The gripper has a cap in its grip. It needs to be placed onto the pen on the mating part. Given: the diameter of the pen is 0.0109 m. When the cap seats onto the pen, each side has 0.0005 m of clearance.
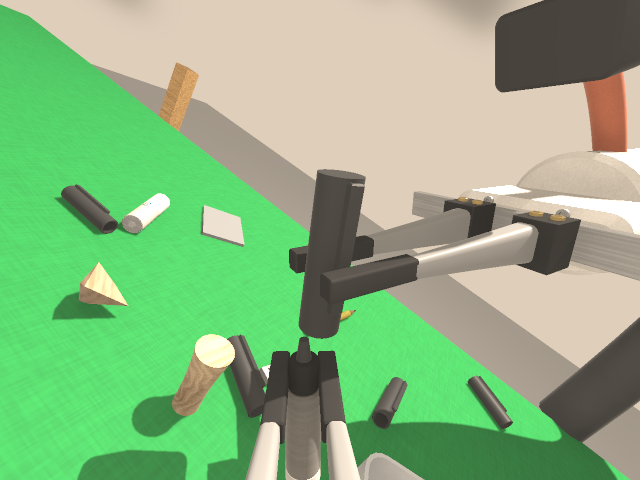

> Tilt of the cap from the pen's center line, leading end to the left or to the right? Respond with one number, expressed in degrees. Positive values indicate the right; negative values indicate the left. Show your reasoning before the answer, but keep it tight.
Leading end at (318, 325)
50 mm back along its center line: (339, 189)
If it were straight, that would be at (321, 185)
The difference has a component of 16.8 px to the right
At about 3.2 px/mm, that's 16.8 / 3.2 = 5.2 mm
Its tail end leans asin(5.2 / 50) = 6° that way, so its leading end points to the left
=> -6
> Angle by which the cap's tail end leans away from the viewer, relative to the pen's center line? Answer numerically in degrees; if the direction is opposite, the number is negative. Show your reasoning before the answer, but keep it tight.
If it were straight, the cap would be seen about 60° from end-on
It's seen about 54° from end-on
Its tail end leans 60 - 54 = 6° toward the viewer, so its leading end points away from the viewer
=> -6
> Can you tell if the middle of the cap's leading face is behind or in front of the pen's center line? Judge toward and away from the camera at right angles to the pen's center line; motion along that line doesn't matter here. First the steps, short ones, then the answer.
Leading end at (318, 325), pen at (304, 339)
Gap along the axis ≈ 1.5 mm
Pushed straight on, it lands at (318, 329)
Its miss has a component of 9.7 px away from the viewer
Scale that way ≈ 1.54 px/mm
Offset = 9.7 / 1.54 = 6.3 mm
=> Behind
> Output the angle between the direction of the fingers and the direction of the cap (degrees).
84 deg
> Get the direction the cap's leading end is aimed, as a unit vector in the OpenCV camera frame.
[-0.13, 0.93, 0.35]
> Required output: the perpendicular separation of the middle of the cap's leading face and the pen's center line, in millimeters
8.0 mm
